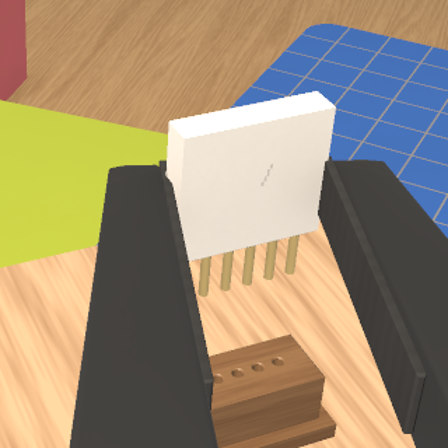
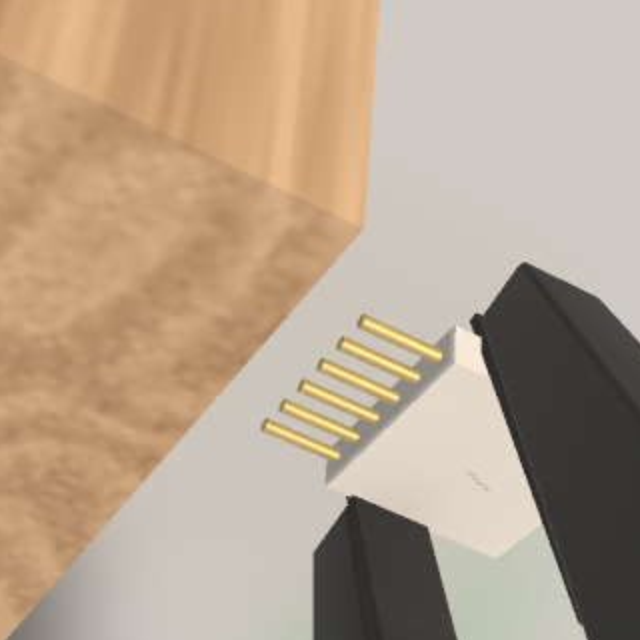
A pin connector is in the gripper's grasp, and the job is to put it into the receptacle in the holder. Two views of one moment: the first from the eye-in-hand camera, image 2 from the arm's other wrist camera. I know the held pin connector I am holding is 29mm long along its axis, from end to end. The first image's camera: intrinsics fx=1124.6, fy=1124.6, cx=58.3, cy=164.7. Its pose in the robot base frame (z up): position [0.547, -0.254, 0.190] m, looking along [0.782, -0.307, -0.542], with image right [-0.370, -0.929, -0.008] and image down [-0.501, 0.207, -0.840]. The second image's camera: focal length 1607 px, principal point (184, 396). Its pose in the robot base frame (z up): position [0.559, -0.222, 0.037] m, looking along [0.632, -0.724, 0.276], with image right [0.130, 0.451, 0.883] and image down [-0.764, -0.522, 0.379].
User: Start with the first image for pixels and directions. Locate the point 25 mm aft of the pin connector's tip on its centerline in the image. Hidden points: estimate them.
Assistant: (251, 136)

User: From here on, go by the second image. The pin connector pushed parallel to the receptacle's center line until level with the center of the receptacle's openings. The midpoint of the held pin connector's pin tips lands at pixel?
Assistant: (142, 300)

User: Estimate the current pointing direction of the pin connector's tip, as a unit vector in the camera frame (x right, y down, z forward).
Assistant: [-0.88, -0.38, -0.28]

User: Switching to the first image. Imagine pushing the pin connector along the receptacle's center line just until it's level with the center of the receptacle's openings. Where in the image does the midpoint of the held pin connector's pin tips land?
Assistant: (227, 375)

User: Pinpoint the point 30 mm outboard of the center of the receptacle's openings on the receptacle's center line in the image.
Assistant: (243, 214)

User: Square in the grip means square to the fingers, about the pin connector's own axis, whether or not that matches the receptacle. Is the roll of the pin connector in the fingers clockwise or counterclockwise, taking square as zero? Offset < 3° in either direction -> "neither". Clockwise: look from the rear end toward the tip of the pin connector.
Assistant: Counterclockwise

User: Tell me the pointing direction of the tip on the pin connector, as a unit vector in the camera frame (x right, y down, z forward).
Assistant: [0.01, 0.84, 0.54]

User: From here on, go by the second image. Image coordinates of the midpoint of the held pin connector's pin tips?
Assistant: (310, 374)

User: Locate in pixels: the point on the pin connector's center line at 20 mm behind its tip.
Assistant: (490, 455)

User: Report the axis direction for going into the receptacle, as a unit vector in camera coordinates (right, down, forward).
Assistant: [-0.88, -0.38, -0.28]

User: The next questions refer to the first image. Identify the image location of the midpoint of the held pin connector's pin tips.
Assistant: (236, 285)

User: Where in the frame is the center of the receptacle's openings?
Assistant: (227, 375)

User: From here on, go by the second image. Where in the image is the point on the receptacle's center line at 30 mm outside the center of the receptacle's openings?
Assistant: (424, 426)

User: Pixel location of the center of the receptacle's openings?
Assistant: (142, 301)

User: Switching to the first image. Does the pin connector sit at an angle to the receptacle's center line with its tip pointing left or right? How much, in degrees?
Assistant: 0°
